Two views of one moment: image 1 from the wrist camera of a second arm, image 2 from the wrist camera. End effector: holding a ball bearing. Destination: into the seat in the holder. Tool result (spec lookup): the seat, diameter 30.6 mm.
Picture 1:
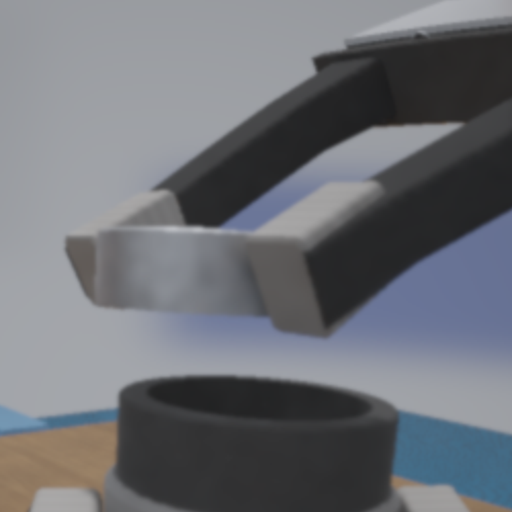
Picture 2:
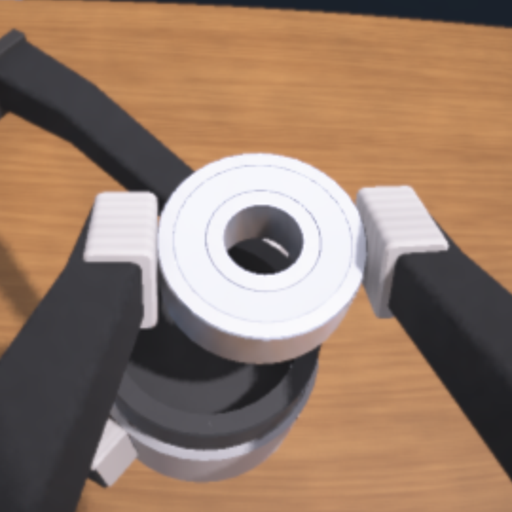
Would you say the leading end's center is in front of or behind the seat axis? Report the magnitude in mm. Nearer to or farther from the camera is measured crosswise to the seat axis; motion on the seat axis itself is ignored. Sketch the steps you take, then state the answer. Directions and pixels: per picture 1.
Picture 1: leading end at (205, 307), seat at (259, 396)
Picture 2: leading end at (257, 270), seat at (207, 324)
Let g be the gap along the axis, d the offset away from picture 1's camera, and s the offset to the right in picture 1
s ≈ -8.0 mm
In picture 1 it looks 11.5 mm out along the axis: 0.99 g + 0.17 d + 0.01 s = 11.5
In picture 2 it looks 6.9 mm across the axis (right is positive): 0.79 d - 0.62 s = 6.9
Solving: g = 11.3 mm, d = 2.5 mm
Final answer: 2.5 mm behind
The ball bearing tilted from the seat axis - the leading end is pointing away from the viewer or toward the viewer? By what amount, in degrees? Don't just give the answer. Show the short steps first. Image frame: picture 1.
If it were straight, the ball bearing would be seen about 87° from end-on
It's seen about 87° from end-on
Its tail end leans 87 - 87 = 0°
Final answer: 0°
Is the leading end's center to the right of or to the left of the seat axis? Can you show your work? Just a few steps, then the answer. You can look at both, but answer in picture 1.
Leading end at (205, 307), seat at (259, 396)
Gap along the axis ≈ 11.3 mm
Pushed straight in, it lands at (201, 389)
Its miss has a component of 58.9 px to the left
Scale that way ≈ 7.38 px/mm
Offset = 58.9 / 7.38 = 8.0 mm
Final answer: Left
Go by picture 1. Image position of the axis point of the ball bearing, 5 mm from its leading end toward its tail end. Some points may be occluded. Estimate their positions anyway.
(207, 270)
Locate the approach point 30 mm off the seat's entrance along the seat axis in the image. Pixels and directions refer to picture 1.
(272, 170)
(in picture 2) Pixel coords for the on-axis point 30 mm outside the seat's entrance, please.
(213, 233)
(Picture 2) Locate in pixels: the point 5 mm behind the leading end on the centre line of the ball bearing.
(260, 255)
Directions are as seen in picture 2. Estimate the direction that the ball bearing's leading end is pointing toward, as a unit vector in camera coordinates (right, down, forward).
[-0.01, 0.63, 0.77]
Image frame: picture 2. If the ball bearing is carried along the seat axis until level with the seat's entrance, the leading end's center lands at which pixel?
(251, 300)
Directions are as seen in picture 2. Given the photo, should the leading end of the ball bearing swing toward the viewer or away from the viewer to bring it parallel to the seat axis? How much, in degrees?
0°
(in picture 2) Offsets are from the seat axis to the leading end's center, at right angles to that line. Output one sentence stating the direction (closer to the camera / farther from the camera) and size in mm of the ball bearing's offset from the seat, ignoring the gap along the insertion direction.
The ball bearing is 5.2 mm farther from the camera.
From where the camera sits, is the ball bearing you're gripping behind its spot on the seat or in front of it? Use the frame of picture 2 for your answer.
Behind
